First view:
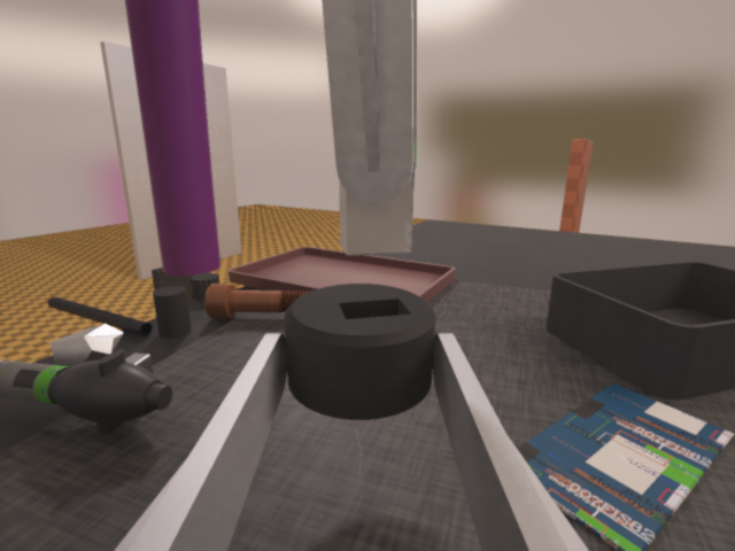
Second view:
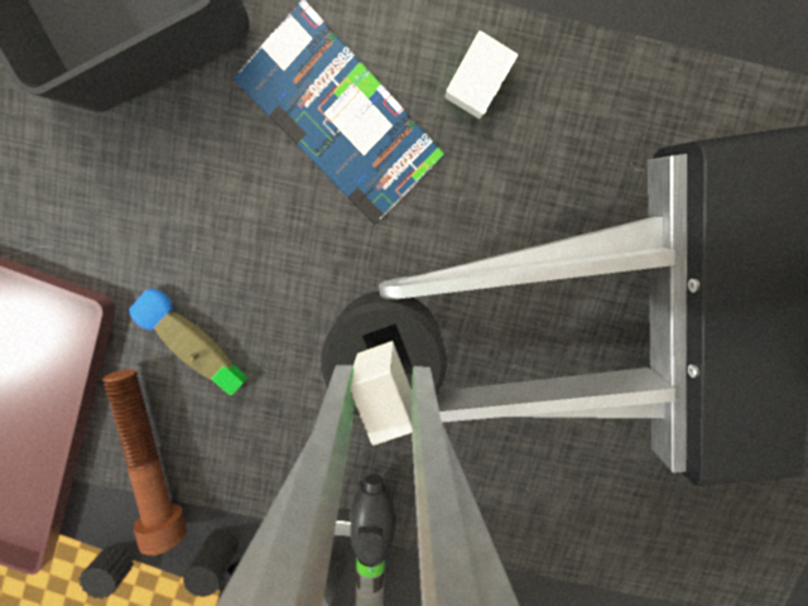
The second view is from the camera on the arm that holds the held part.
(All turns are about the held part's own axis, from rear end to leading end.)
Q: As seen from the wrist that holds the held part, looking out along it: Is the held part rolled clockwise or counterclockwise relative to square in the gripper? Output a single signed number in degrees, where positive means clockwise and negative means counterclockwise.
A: -21.7
